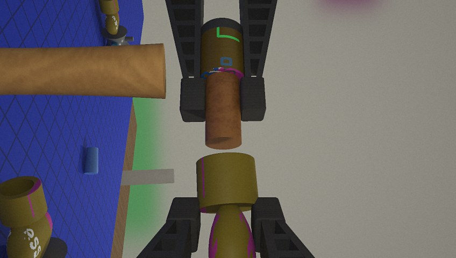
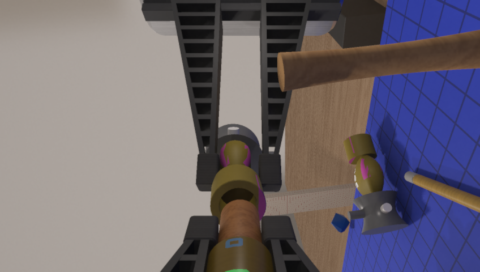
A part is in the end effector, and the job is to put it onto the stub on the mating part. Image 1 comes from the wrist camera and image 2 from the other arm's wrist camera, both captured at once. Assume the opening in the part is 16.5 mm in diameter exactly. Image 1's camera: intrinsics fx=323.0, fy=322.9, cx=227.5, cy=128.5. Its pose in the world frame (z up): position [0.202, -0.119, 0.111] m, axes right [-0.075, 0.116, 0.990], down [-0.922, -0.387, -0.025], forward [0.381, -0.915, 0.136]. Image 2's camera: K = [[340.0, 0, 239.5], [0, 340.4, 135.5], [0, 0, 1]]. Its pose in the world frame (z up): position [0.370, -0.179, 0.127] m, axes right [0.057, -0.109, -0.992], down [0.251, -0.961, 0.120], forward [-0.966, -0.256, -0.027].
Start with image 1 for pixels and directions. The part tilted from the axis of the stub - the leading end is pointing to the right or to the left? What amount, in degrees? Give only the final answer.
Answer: Left, 3 degrees

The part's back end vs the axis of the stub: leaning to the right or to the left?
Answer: Right

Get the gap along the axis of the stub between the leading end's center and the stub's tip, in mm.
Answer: 8.0 mm

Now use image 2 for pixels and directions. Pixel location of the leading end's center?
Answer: (238, 206)

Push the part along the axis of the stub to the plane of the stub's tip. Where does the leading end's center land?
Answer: (238, 215)

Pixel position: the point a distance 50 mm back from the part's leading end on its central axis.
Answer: (234, 165)

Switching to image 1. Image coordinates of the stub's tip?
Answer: (223, 143)

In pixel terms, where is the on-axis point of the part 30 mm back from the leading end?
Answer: (230, 239)

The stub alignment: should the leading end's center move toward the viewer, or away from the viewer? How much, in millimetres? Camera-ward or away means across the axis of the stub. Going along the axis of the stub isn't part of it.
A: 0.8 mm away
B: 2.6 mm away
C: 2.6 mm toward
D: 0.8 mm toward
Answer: A

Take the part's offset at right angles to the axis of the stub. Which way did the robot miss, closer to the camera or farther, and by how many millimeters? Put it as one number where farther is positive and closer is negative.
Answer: -0.8 mm

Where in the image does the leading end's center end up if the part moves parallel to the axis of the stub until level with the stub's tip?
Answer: (225, 142)

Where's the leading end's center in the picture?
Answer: (225, 161)

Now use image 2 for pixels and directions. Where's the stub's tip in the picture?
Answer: (240, 217)

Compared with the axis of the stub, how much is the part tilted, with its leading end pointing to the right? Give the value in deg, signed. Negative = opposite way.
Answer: 3

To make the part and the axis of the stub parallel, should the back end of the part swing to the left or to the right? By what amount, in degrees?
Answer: Right, 3 degrees

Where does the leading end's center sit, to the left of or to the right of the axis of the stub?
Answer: Left
